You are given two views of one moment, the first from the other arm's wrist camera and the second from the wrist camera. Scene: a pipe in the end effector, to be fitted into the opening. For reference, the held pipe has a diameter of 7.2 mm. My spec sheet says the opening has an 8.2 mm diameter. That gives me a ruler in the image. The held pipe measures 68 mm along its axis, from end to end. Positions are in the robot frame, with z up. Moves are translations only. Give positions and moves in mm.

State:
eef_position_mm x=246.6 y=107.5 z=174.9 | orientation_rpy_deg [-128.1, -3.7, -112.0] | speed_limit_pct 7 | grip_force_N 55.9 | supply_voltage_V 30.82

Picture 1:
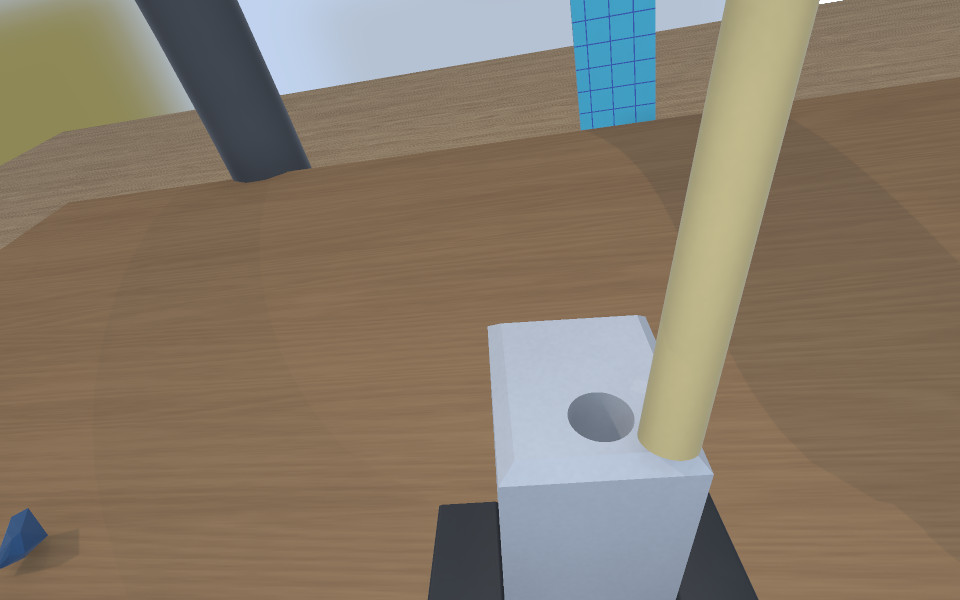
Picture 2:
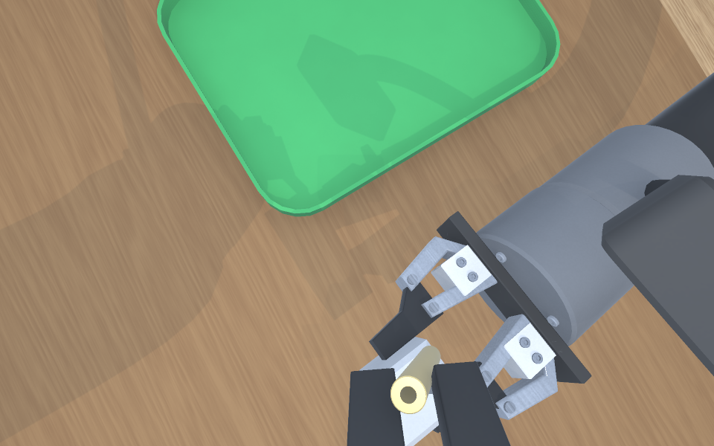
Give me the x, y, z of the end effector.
x=246.6 y=107.5 z=174.9
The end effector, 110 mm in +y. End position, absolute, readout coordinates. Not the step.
x=246.6 y=217.5 z=174.9
